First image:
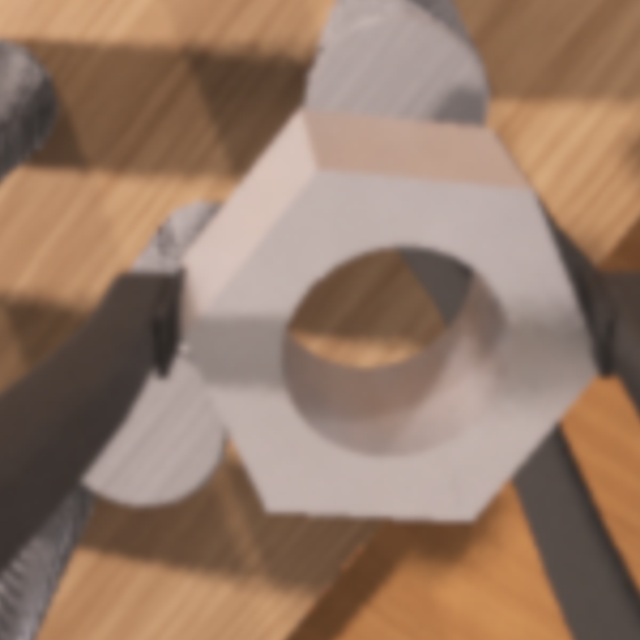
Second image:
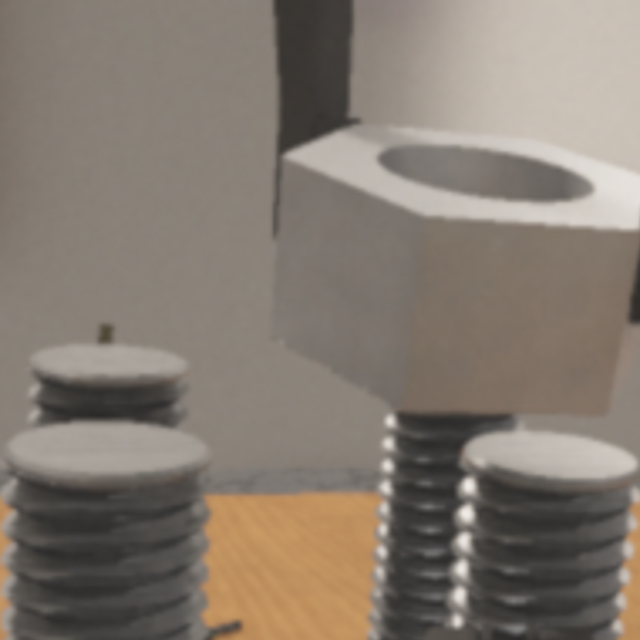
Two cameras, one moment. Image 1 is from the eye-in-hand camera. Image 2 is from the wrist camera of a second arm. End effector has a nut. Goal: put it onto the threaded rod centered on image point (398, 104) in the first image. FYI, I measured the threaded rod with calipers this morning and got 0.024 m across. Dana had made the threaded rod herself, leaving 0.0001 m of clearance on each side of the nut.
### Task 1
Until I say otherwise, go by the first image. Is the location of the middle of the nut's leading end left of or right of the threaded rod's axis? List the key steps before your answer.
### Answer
Leading end at [372, 273], threaded rod at [398, 104]
Gap along the axis ≈ 15.2 mm
Pushed straight on, it lands at [373, 237]
Its miss has a component of 24.8 px left
Scale that way ≈ 7.86 px/mm
Offset = 24.8 / 7.86 = 3.2 mm
=> left
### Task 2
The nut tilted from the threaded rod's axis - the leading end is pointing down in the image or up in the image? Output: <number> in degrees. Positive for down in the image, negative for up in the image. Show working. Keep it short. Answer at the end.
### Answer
Leading end at [372, 273]
20 mm back along its center line: [397, 352]
If it were straight, that would be at [370, 331]
The difference has a component of 22.1 px down in the image
At about 9.24 px/mm, that's 22.1 / 9.24 = 2.4 mm
Its rear end leans asin(2.4 / 20) = 7° that way, so its leading end points up in the image
=> -7
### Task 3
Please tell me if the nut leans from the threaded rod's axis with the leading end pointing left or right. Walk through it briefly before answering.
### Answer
Leading end at [372, 273]
20 mm back along its center line: [397, 352]
If it were straight, that would be at [370, 331]
The difference has a component of 26.6 px right
At about 9.67 px/mm, that's 26.6 / 9.67 = 2.8 mm
Its rear end leans asin(2.8 / 20) = 8° that way, so its leading end points left
=> left
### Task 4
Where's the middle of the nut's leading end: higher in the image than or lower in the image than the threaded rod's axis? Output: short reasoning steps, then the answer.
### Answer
Leading end at [372, 273], threaded rod at [398, 104]
Gap along the axis ≈ 15.2 mm
Pushed straight on, it lands at [373, 237]
Its miss has a component of 133.4 px down in the image
Scale that way ≈ 7.67 px/mm
Offset = 133.4 / 7.67 = 17.4 mm
=> lower
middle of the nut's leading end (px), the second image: [463, 345]
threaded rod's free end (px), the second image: [553, 453]
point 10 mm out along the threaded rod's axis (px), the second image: [561, 378]
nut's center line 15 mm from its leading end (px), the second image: [480, 219]
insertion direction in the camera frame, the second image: [-0.10, 0.96, 0.26]
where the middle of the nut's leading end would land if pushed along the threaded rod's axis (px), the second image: [451, 470]
